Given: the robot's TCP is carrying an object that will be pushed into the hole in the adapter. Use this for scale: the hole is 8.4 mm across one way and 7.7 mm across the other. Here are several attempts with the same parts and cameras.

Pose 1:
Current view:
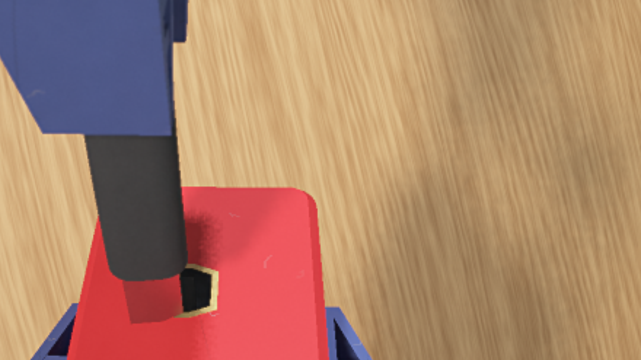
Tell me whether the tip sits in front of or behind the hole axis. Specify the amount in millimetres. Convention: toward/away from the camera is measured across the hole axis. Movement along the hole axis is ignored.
1.5 mm in front

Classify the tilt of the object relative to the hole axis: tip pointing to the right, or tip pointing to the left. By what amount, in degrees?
0°

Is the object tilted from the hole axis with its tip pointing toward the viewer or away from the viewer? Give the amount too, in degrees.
0°

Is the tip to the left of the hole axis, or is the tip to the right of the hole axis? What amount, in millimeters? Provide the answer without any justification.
4.2 mm left

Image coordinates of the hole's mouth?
[184, 289]

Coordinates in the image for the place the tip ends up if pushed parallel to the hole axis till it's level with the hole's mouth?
[156, 301]

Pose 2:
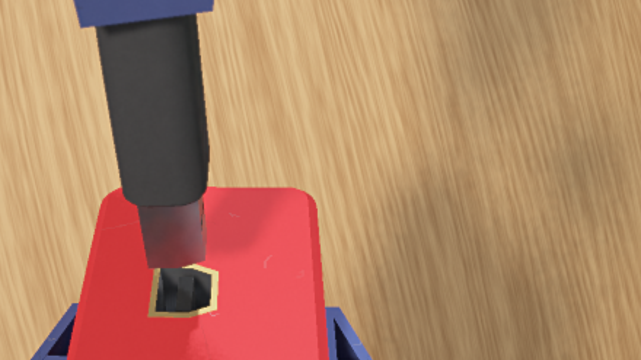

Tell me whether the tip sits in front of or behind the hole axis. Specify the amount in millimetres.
1.4 mm in front

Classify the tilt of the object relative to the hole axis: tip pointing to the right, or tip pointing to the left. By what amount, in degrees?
2° right

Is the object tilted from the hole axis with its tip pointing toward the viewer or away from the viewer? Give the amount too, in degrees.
7° toward

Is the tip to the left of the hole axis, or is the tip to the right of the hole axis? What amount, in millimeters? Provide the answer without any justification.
0.2 mm left

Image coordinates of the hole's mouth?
[184, 289]

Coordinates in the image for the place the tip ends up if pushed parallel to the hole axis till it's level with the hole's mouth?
[184, 297]

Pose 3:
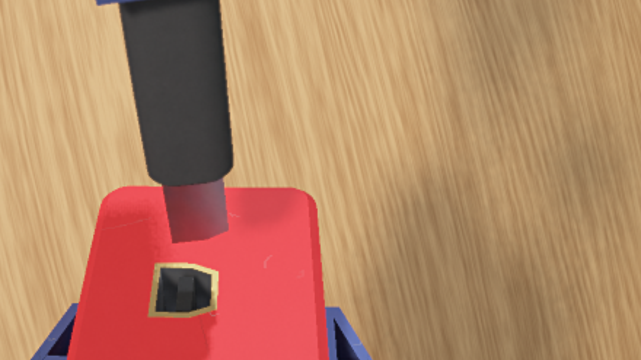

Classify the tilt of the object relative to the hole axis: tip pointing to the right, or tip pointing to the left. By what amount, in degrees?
3° right

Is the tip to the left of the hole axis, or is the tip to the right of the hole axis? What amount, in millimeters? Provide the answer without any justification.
2.9 mm right

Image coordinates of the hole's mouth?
[184, 289]

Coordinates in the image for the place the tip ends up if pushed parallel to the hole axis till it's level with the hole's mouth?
[204, 288]

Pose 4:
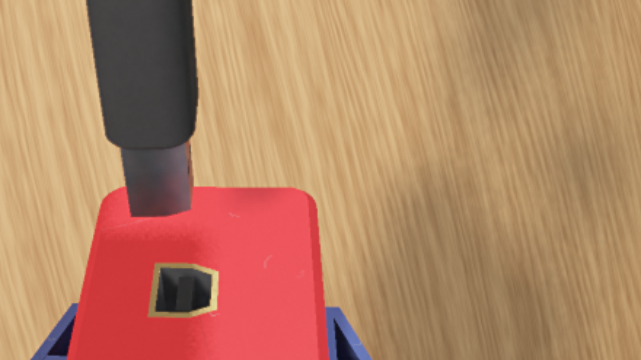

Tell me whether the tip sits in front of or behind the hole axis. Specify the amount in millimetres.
0.8 mm in front

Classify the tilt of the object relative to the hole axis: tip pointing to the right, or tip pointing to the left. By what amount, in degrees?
1° right

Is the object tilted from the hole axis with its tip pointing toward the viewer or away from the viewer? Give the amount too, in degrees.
4° toward

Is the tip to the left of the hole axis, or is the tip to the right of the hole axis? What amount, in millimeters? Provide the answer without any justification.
1.4 mm left

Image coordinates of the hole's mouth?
[184, 289]

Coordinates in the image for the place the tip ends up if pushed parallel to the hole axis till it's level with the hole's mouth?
[175, 295]

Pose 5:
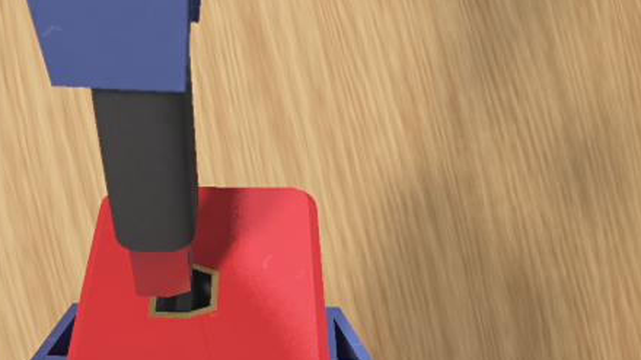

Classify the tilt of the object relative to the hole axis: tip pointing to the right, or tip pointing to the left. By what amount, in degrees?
0°

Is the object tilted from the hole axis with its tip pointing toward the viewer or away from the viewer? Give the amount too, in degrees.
0°

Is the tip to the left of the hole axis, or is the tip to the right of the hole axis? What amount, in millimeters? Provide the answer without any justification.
2.3 mm left

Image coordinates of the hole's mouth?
[184, 289]

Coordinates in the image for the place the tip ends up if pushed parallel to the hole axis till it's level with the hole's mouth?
[167, 290]

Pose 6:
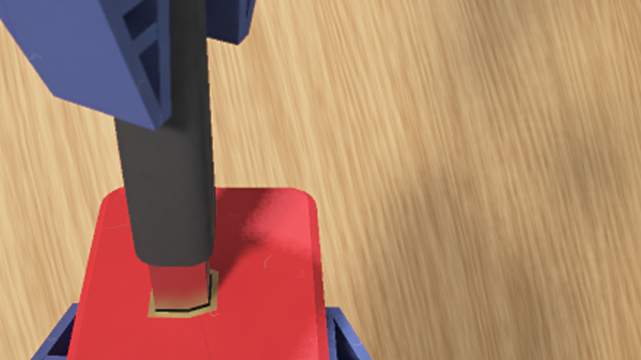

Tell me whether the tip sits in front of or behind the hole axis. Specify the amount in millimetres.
0.1 mm behind

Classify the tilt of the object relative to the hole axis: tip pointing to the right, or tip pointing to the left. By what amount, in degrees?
0°

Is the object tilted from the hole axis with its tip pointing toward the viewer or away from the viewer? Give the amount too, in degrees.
0°

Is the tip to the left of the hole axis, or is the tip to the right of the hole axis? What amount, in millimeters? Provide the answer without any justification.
0.1 mm left

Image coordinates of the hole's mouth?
[184, 289]

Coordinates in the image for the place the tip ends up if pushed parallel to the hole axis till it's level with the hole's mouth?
[183, 289]

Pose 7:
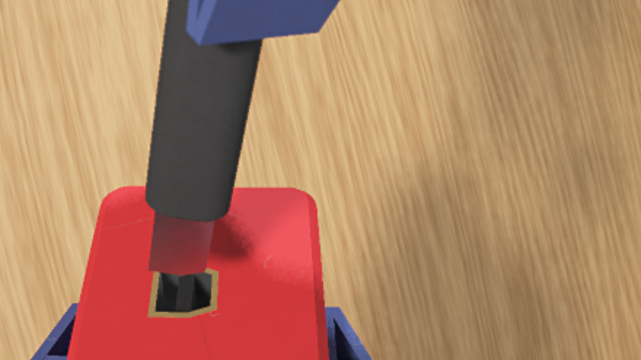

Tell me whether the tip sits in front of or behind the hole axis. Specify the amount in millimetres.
1.9 mm in front

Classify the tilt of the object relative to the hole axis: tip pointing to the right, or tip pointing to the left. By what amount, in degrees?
10° left

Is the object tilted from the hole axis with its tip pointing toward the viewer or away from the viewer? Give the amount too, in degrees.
2° toward

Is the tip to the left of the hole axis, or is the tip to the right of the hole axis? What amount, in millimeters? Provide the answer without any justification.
0.3 mm left

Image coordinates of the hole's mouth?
[184, 289]

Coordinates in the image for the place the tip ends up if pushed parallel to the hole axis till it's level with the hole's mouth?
[183, 300]

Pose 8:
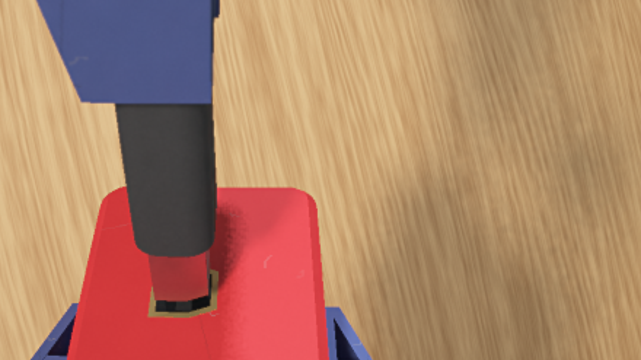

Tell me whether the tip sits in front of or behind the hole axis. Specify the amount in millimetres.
0.0 mm

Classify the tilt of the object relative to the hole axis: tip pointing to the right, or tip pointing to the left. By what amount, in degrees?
0°

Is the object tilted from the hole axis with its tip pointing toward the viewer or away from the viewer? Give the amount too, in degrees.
0°

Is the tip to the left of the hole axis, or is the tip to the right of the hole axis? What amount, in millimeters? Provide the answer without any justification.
0.0 mm

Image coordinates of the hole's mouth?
[184, 289]

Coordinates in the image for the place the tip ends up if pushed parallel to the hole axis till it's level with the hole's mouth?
[184, 289]
